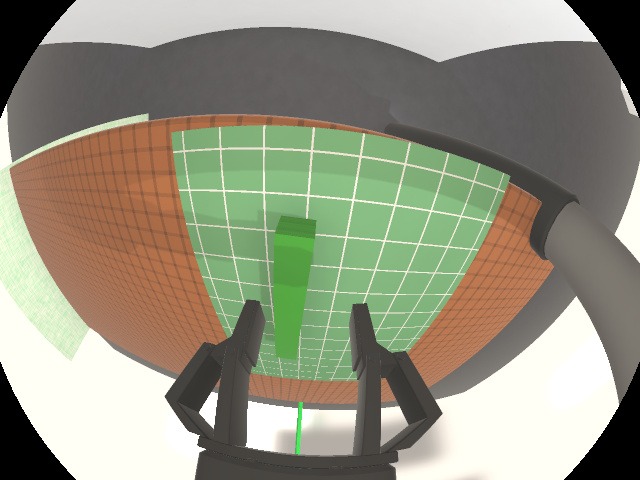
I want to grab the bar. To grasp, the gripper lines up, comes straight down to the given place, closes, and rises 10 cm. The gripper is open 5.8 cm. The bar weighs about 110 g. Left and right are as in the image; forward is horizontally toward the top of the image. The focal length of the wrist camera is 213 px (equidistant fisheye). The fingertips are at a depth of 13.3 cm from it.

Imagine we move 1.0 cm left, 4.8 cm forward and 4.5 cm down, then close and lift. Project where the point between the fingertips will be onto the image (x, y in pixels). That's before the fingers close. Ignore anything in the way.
(293, 215)

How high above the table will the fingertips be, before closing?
0.9 cm

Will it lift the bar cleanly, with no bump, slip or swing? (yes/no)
yes

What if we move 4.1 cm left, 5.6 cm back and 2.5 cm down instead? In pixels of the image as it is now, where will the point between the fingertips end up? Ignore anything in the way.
(267, 324)

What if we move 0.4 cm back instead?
(306, 316)
